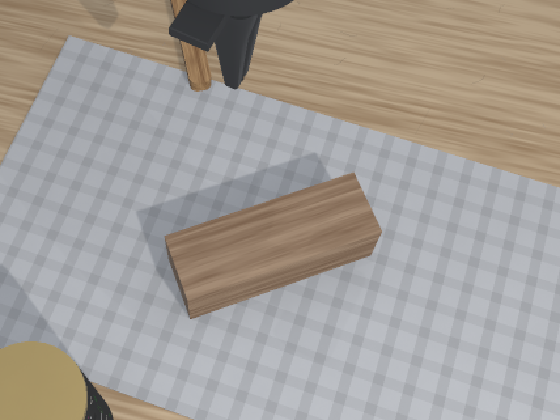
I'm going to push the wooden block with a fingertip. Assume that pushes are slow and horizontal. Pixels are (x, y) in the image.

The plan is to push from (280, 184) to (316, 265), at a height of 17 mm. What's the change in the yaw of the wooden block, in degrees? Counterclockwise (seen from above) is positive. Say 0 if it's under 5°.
-41
